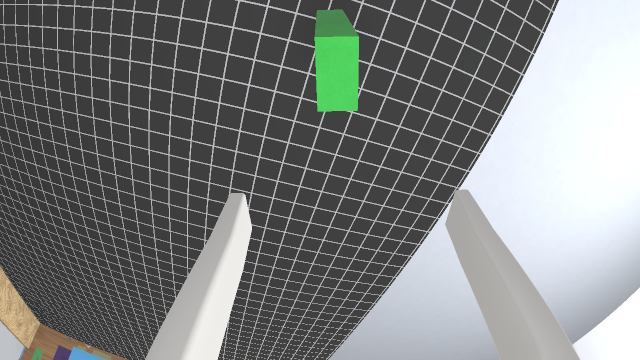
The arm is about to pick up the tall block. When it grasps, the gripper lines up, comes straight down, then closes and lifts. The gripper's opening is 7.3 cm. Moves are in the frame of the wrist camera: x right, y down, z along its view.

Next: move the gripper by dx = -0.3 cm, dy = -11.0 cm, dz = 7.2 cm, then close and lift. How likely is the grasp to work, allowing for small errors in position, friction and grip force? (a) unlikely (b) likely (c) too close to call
b

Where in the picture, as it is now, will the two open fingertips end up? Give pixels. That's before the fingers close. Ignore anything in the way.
(274, 22) and (390, 22)

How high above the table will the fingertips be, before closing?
7.7 cm
